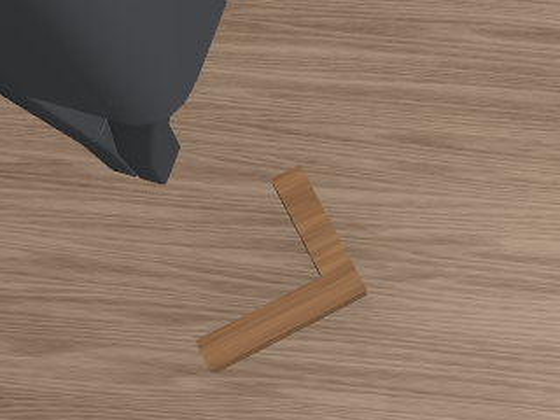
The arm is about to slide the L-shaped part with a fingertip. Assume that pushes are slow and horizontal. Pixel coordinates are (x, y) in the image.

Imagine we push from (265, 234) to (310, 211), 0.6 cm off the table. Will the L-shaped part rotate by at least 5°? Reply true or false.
true
